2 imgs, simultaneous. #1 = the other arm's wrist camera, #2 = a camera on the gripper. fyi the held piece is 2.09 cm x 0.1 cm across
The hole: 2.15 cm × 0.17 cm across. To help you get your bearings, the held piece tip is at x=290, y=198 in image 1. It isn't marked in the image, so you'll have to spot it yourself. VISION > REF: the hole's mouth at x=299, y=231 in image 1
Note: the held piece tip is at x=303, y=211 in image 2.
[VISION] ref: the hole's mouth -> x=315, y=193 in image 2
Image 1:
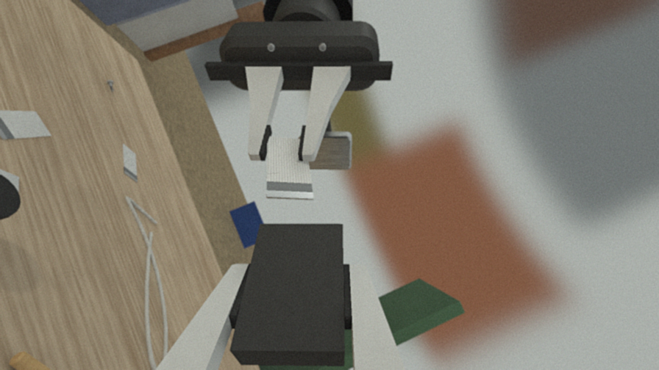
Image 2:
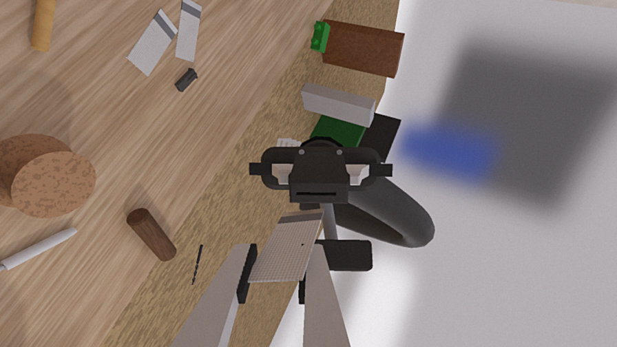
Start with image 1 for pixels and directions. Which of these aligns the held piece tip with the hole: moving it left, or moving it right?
Right

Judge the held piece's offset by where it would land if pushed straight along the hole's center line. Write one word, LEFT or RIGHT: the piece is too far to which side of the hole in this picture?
LEFT

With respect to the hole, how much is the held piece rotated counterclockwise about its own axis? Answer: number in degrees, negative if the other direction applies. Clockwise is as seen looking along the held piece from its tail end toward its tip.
+13

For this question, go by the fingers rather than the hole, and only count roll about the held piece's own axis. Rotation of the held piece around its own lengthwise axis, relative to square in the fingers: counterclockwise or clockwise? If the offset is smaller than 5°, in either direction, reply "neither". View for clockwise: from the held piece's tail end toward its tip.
Counterclockwise

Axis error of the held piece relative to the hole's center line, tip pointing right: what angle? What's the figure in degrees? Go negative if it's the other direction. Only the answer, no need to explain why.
+9

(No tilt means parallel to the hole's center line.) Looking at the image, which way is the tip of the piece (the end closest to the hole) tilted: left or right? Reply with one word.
right
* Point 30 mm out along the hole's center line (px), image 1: x=305, y=180
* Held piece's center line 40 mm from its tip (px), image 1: x=287, y=145
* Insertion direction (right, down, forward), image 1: [-0.01, 0.70, -0.71]
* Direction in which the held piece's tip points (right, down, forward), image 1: [0.14, 0.69, -0.71]
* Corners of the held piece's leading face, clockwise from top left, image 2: x=283, y=212, x=324, y=208, x=324, y=210, x=283, y=214
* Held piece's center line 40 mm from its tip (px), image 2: x=278, y=267
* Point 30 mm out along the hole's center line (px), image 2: x=314, y=223
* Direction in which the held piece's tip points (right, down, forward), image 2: [0.20, -0.38, 0.90]
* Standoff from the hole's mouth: 17.4 mm
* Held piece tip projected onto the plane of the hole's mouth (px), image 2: x=305, y=195
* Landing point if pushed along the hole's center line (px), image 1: x=285, y=229

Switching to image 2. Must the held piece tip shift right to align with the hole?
Yes
